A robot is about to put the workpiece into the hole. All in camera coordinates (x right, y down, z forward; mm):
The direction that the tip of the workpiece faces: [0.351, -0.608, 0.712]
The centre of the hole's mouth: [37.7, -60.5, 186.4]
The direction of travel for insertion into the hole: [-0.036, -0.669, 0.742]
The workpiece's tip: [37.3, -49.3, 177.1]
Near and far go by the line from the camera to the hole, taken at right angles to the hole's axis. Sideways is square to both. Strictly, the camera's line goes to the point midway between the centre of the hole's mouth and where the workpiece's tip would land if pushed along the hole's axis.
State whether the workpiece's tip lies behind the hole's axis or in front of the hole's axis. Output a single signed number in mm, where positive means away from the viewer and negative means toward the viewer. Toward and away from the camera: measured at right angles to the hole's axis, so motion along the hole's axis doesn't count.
1.4
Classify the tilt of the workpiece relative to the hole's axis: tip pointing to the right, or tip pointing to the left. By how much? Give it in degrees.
19° right
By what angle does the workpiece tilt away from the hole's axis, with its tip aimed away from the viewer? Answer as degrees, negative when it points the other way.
12
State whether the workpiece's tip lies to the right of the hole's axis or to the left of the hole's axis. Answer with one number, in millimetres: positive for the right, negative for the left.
-1.8
